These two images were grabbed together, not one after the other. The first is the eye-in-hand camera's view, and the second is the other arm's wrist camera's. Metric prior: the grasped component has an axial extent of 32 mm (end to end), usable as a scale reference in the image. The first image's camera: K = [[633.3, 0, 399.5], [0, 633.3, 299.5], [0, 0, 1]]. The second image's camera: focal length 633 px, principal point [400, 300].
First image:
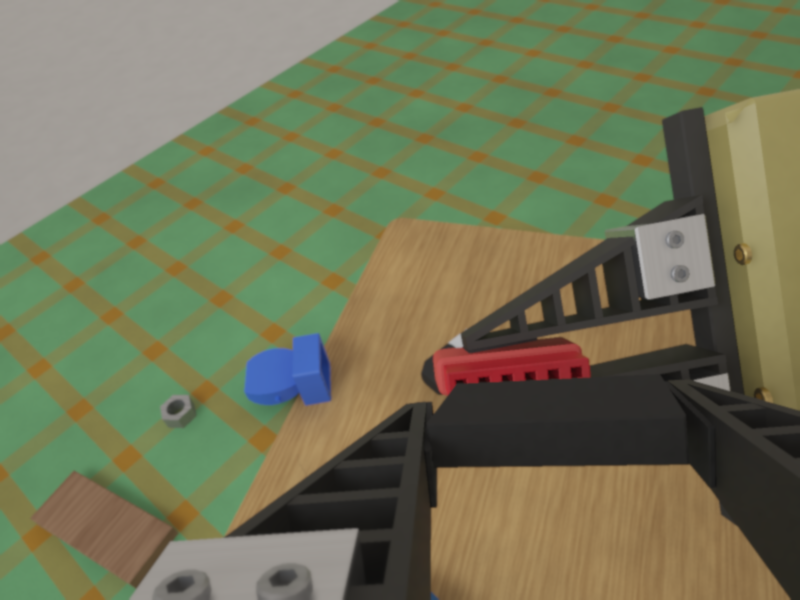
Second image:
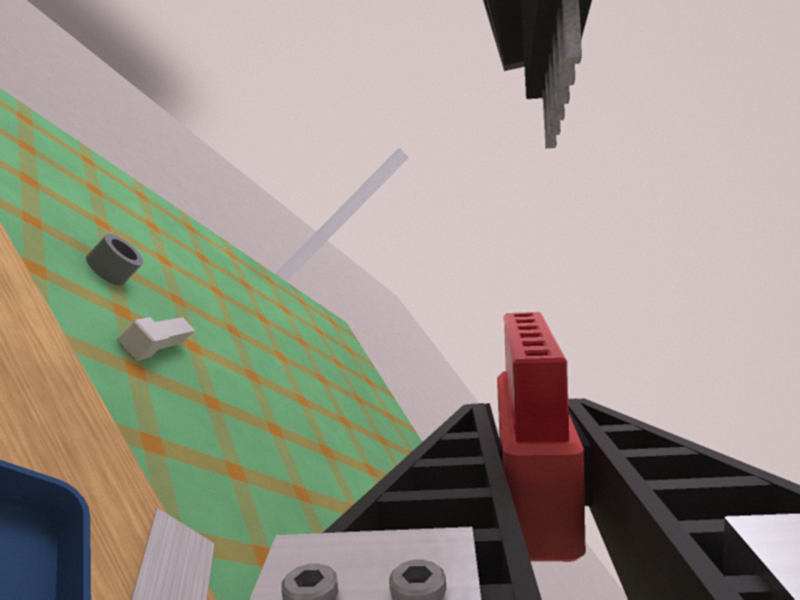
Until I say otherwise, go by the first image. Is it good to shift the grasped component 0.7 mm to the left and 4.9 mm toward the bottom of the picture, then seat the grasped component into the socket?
Not yet. Tilt the grasped component's tail end 16° to the right, pivoting on its leading end. Then make that move, and slide it straight in.

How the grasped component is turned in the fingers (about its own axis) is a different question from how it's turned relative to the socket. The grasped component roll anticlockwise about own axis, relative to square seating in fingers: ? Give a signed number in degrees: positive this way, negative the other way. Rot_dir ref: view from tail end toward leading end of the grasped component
0

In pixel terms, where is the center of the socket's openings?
[519, 378]

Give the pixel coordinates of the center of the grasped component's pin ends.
[556, 384]

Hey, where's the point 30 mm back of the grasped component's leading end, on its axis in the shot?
[551, 438]

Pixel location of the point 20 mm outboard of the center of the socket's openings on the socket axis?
[540, 400]

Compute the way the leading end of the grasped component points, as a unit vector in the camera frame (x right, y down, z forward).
[0.26, -0.10, 0.96]

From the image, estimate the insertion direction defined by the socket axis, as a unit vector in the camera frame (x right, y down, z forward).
[-0.01, -0.08, 1.00]

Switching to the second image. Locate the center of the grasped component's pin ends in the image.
[560, 110]

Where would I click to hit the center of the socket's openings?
[529, 331]

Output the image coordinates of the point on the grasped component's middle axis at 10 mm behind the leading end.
[556, 36]

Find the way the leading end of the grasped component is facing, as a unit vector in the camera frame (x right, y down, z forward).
[0.02, 0.99, -0.13]

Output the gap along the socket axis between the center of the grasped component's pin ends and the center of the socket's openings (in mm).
28.6 mm

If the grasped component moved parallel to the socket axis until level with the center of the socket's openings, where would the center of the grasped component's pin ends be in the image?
[566, 331]

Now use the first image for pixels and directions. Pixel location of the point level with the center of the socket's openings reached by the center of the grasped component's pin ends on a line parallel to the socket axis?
[522, 356]

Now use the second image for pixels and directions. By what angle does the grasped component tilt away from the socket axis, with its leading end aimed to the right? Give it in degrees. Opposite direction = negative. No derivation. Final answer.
1

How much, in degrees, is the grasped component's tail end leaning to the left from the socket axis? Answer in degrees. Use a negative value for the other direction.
1
